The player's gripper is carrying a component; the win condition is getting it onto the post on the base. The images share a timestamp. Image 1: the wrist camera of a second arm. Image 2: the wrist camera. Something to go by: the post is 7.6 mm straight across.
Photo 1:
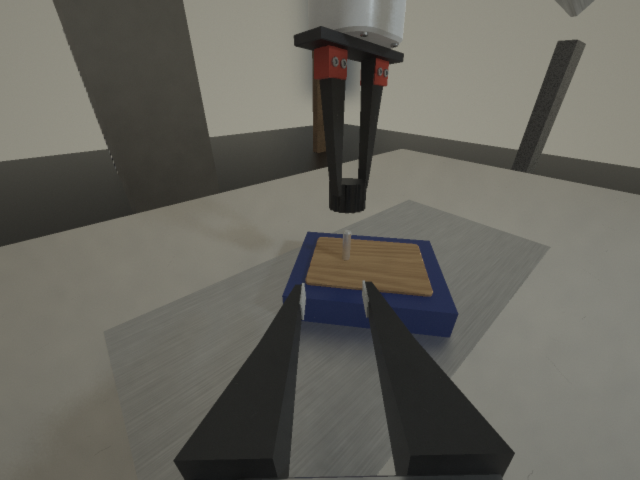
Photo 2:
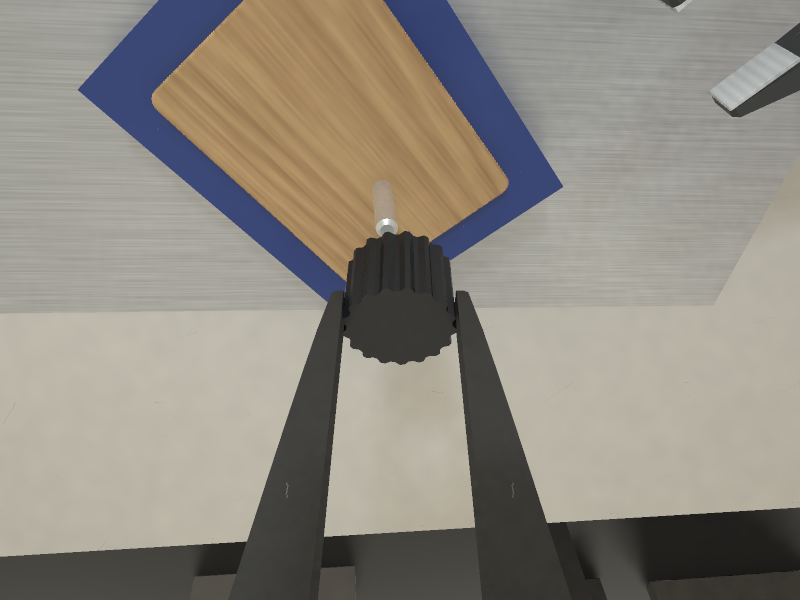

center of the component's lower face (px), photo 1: [347, 208]
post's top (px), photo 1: [347, 231]
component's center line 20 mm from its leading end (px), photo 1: [347, 185]
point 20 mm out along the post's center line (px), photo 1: [348, 211]
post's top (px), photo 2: [387, 230]
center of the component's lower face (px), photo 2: [399, 271]
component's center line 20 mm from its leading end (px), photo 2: [399, 320]
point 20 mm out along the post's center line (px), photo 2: [391, 265]
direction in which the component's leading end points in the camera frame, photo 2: [0.00, -0.71, 0.70]
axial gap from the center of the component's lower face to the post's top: 23.5 mm
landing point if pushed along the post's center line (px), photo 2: [393, 230]
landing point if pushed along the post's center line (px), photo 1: [345, 231]
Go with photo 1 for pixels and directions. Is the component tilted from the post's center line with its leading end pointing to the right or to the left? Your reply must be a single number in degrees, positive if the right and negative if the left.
1
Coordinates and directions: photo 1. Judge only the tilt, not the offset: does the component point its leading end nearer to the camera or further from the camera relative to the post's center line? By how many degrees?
nearer, 7 degrees
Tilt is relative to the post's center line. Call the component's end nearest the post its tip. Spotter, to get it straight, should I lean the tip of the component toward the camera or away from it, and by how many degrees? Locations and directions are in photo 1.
Away from the camera, 7°
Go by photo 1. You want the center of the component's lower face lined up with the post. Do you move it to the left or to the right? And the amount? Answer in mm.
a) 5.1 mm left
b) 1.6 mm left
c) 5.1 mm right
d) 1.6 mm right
d
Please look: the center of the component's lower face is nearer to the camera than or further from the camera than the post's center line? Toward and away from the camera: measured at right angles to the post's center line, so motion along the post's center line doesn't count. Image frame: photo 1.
nearer
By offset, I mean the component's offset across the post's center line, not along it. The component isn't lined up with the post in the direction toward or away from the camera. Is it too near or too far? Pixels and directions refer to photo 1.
Too near
